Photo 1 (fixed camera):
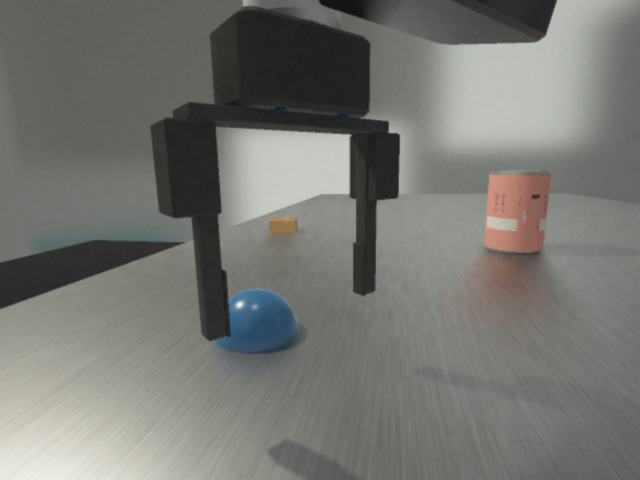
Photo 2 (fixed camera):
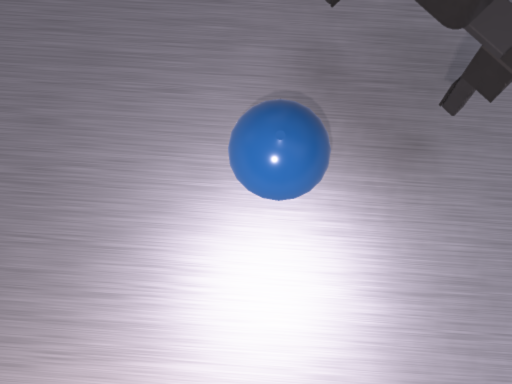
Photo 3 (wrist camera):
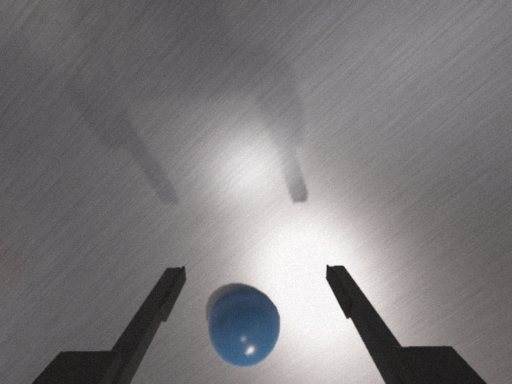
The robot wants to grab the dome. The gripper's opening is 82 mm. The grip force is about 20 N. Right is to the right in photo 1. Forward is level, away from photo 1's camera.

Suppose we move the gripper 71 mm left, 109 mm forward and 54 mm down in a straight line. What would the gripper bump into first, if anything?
The table
